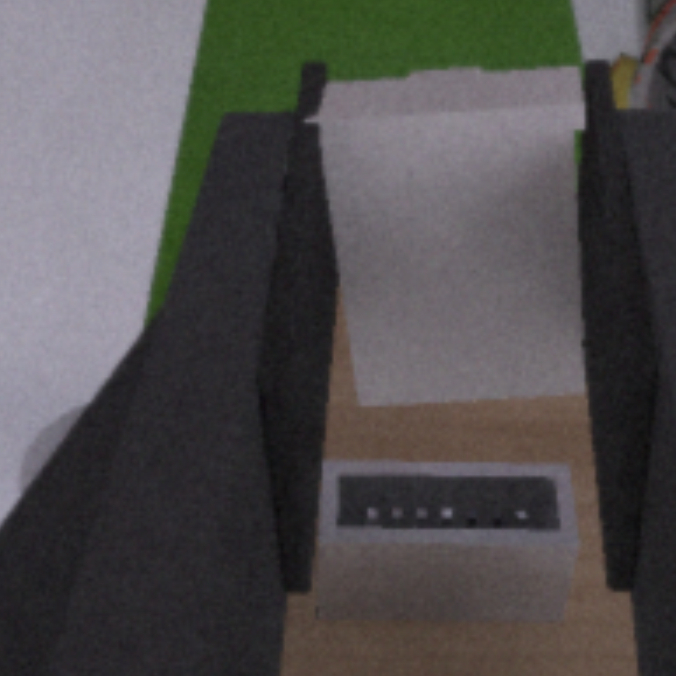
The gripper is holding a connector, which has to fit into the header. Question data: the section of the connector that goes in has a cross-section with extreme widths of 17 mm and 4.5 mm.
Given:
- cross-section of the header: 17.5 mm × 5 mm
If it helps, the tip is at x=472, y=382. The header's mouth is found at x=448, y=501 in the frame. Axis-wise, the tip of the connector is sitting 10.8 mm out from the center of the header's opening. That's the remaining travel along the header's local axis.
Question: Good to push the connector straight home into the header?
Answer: No. Tilt the connector's back end 10° to the right and 6° nearer to the camera, pivoting on its tip. Roll it 2° anticlockwise, as seen from its back end. Move the connector 0.7 mm to the left and 2.9 mm nearer to the camera. Then slide it straight in.

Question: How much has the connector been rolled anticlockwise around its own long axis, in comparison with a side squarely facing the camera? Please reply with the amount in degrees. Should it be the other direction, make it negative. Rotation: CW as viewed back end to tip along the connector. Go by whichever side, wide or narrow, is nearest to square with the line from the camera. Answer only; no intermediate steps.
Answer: -3

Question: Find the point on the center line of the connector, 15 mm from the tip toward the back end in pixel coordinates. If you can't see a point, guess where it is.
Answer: x=456, y=221

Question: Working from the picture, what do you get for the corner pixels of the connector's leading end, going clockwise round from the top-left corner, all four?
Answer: x=363, y=369, x=581, y=355, x=585, y=396, x=359, y=410

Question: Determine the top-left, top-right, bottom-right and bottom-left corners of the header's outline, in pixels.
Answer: x=338, y=474, x=554, y=477, x=560, y=530, x=336, y=527

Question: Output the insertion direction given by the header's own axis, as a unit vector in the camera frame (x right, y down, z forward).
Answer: [-0.08, 0.81, 0.58]

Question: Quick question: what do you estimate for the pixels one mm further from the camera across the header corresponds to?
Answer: 10.7

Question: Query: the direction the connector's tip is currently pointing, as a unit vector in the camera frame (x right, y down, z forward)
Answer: [0.07, 0.88, 0.47]

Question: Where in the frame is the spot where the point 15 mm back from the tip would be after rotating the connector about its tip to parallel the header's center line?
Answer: x=490, y=238

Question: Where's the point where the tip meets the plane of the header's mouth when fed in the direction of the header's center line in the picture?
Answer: x=460, y=472
